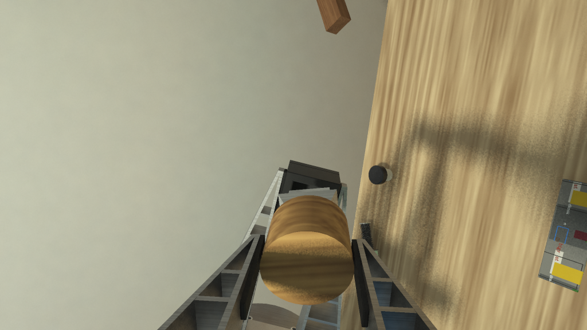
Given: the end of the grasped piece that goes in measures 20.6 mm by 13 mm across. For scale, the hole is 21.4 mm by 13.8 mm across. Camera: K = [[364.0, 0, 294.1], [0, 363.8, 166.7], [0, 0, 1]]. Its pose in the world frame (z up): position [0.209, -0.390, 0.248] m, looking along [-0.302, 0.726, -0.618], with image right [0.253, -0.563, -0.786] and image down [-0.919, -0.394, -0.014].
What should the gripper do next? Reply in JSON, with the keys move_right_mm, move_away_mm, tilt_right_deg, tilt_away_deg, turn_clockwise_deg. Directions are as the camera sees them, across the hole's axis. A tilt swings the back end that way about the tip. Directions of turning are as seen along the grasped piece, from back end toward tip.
{"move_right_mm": -1.1, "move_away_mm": 6.2, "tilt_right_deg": 0, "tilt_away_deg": -2, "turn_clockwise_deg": 20}

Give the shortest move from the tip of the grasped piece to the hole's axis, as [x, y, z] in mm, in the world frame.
[-6.3, -0.1, -0.2]

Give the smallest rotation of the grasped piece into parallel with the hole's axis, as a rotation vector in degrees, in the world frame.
[0, 1, 1]

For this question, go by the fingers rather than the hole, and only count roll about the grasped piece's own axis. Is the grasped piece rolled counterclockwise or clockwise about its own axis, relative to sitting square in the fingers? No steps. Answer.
Counterclockwise
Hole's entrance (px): [308, 196]
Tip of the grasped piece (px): [310, 200]
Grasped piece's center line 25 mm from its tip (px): [309, 222]
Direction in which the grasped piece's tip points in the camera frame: [0.07, -0.32, 0.94]
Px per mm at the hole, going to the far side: 1.6
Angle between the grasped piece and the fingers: 0.0°
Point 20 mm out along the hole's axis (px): [307, 211]
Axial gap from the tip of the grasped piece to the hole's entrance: 20 mm
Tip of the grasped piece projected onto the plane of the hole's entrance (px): [311, 186]
